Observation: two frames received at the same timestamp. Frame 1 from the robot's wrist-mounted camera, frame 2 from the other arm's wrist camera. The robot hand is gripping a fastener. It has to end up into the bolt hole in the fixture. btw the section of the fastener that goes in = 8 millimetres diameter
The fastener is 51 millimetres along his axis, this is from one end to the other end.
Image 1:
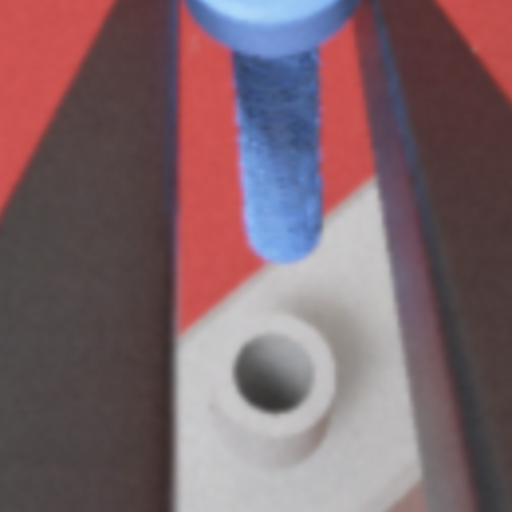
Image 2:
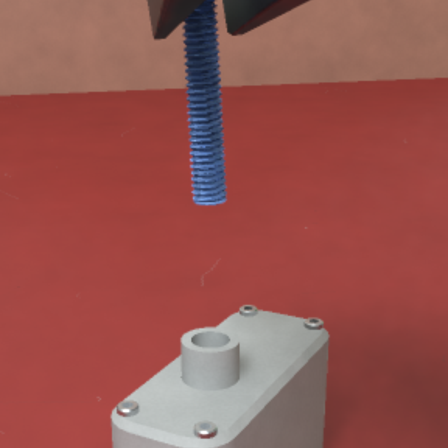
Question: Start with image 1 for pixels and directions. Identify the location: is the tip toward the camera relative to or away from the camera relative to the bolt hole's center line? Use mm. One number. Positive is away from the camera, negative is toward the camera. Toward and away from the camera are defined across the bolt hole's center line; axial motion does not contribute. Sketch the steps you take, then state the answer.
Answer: Image 1: tip at [284, 228], bolt hole at [273, 373]
Image 2: tip at [210, 200], bolt hole at [210, 339]
Let g be the gap along the axis, d the offset away from image 1's camera, and s the offset to the right in image 1
s ≈ 0.1 mm
In image 1 it looks 13.7 mm out along the axis: 0.38 g + 0.92 d = 13.7
In image 2 it looks 31.9 mm out along the axis: 0.91 g + 0.41 d + 0.12 s = 31.9
Solving: g = 34.8 mm, d = 0.5 mm
=> 0.5
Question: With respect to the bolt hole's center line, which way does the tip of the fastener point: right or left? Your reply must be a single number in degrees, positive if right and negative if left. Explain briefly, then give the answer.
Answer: Tip at [284, 228]
30 mm back along its center line: [276, 72]
If it were straight, that would be at [295, 70]
The difference has a component of 19.1 px left
At about 11.25 px/mm, that's 19.1 / 11.25 = 1.7 mm
Its upper end leans asin(1.7 / 30) = 3° that way, so its tip points right
=> 3
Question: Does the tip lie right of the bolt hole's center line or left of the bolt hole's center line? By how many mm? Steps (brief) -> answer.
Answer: Tip at [284, 228], bolt hole at [273, 373]
Gap along the axis ≈ 35.0 mm
Pushed straight in, it lands at [275, 370]
Its miss has a component of 1.1 px right
Scale that way ≈ 8.6 px/mm
Offset = 1.1 / 8.6 = 0.1 mm
=> 0.1 mm right
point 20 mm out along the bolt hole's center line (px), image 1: [278, 297]
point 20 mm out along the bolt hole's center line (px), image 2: [210, 262]
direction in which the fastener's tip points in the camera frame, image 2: [0.06, 0.91, 0.42]
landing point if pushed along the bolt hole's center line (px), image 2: [210, 338]
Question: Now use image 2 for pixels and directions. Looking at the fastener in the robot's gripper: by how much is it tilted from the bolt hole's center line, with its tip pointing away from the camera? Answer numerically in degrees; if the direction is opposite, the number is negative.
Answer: 2
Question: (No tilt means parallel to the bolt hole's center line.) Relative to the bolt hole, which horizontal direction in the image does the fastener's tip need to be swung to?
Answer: Left
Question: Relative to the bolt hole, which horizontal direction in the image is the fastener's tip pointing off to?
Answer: Right
